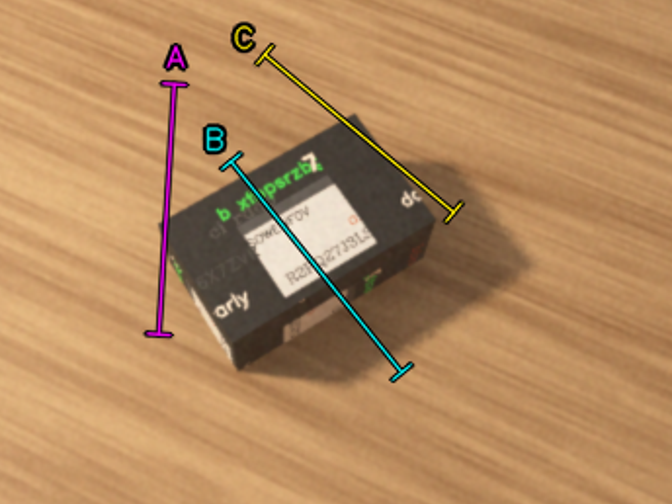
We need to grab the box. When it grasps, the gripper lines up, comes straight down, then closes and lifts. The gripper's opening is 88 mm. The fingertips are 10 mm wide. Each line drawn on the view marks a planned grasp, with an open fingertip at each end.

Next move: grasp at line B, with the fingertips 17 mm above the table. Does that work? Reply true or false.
true
